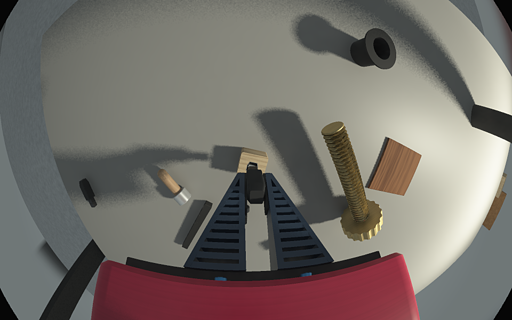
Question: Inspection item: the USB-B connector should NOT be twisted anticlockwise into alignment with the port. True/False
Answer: True
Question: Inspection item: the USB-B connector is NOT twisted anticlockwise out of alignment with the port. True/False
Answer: False
